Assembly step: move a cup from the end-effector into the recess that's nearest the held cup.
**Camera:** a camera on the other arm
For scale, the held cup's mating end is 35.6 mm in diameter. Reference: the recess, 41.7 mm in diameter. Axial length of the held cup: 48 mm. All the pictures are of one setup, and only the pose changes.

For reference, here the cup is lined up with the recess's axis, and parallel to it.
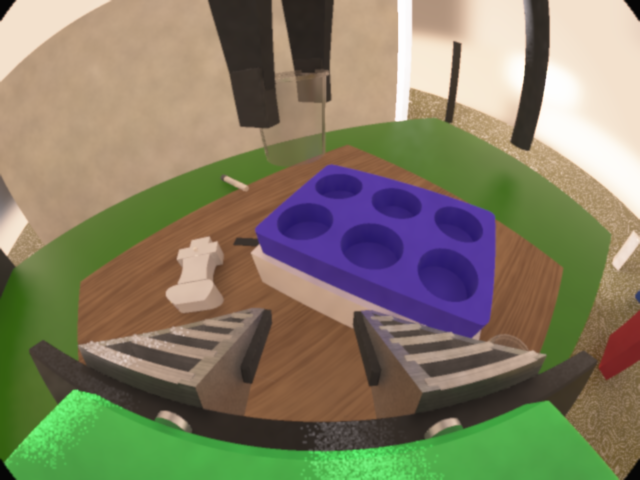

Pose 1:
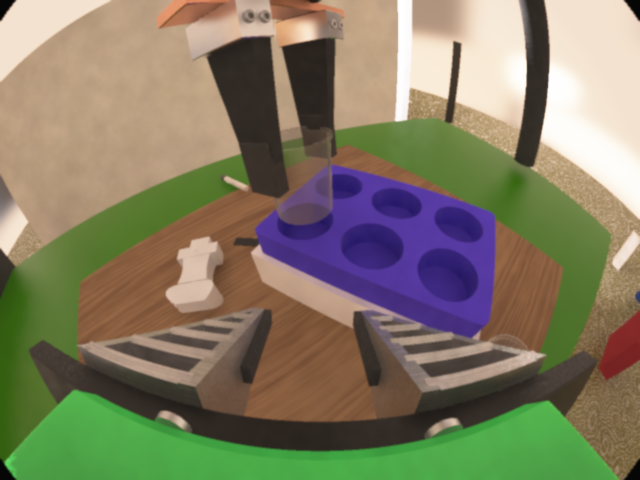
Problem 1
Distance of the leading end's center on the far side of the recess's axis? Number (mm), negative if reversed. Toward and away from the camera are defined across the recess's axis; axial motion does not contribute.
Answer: -10.7
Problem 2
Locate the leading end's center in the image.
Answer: (305, 207)

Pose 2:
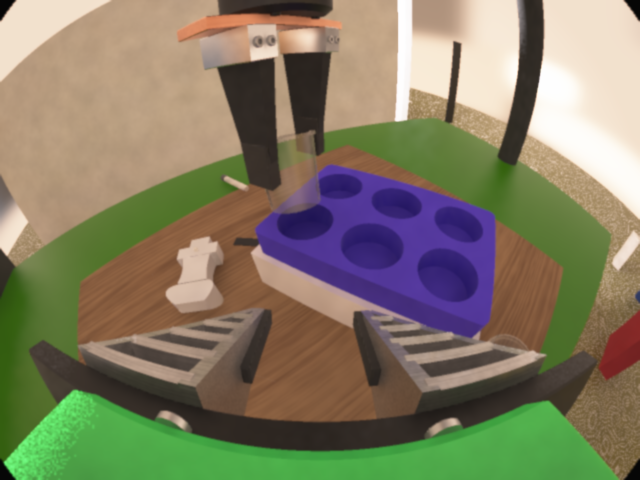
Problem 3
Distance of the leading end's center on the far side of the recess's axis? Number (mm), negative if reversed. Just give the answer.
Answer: 4.1
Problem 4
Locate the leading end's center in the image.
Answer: (295, 203)

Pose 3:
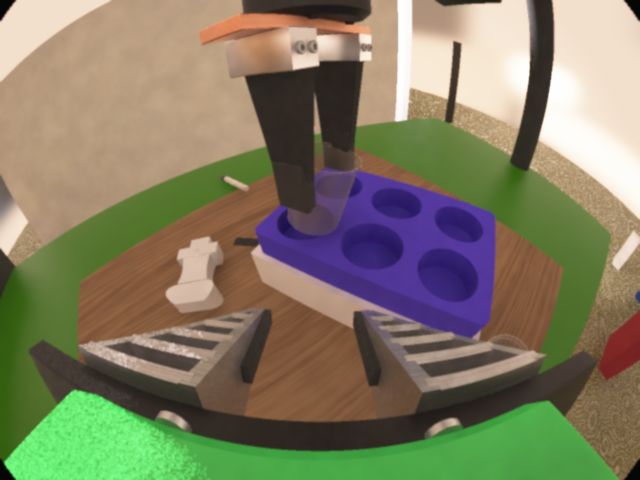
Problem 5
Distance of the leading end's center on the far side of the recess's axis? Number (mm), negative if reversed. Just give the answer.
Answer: -6.3
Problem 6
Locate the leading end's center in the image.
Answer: (313, 217)

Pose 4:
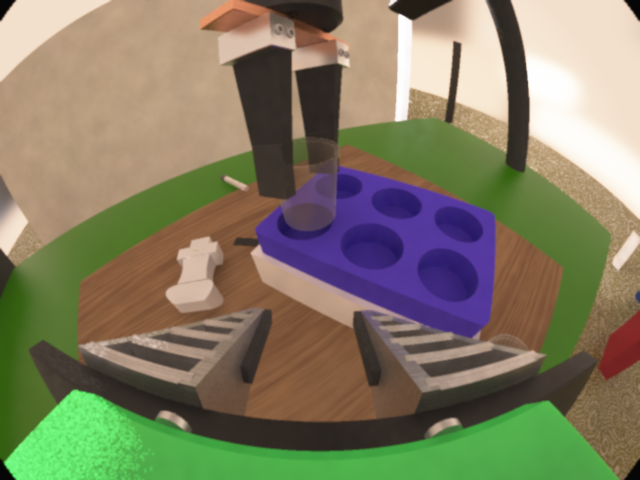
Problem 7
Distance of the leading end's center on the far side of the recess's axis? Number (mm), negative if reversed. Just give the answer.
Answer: -3.6
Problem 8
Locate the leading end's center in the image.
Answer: (309, 213)

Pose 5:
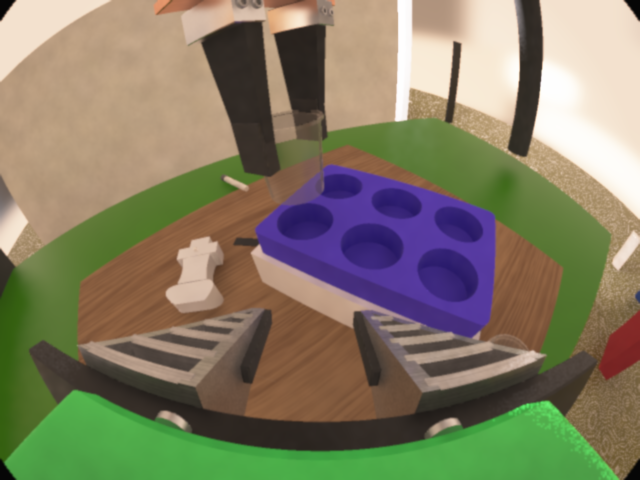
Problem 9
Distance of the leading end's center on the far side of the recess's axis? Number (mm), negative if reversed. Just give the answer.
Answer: -1.1
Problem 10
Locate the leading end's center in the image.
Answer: (296, 189)

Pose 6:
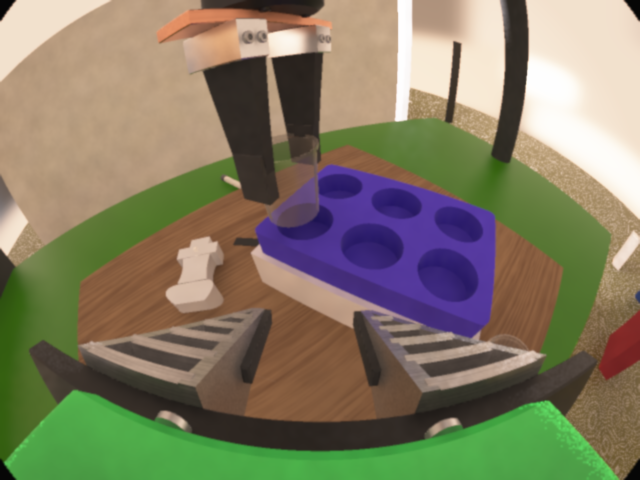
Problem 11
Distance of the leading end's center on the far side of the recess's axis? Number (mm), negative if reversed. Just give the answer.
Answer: -1.5
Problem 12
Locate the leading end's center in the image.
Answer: (293, 210)

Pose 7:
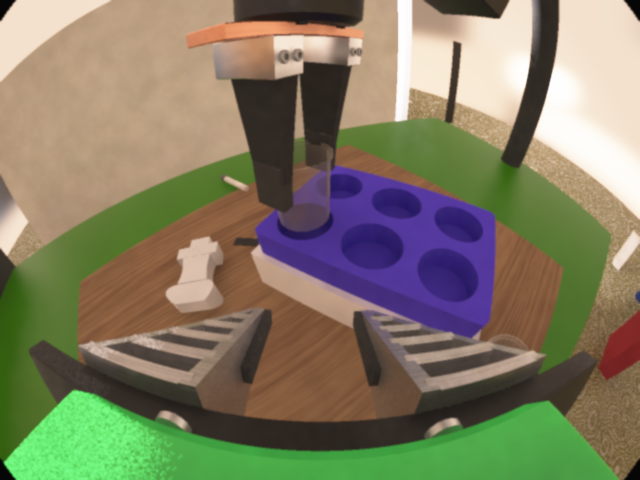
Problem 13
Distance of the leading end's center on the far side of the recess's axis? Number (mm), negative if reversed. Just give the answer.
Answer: 0.0
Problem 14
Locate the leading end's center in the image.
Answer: (304, 214)
